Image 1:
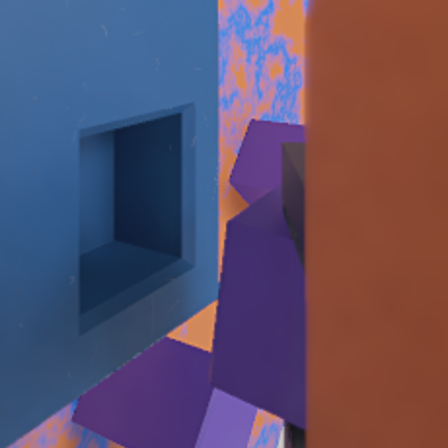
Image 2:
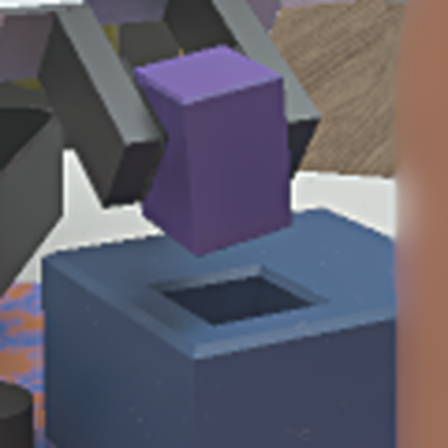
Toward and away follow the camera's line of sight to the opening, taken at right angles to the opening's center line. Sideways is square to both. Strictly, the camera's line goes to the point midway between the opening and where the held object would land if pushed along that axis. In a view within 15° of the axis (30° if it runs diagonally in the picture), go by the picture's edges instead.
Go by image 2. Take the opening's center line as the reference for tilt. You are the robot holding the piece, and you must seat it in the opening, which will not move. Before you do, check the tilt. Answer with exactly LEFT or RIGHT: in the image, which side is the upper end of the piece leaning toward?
LEFT
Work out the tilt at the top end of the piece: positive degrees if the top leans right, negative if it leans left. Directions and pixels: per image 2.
-4°
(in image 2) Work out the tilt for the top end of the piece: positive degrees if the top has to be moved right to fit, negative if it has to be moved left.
+4°
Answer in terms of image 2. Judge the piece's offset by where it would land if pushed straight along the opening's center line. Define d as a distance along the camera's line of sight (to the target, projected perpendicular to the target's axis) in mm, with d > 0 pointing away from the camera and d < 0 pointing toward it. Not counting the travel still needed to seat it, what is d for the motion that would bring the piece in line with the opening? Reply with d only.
5.9
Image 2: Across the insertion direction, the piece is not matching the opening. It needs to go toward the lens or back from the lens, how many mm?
Back from the lens, 5.9 mm.
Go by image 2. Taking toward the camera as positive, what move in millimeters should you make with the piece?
-5.9 mm
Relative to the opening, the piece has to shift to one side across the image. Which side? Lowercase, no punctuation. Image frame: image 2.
right
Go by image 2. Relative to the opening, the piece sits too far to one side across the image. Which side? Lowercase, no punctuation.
left
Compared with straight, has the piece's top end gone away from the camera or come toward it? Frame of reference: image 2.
Toward
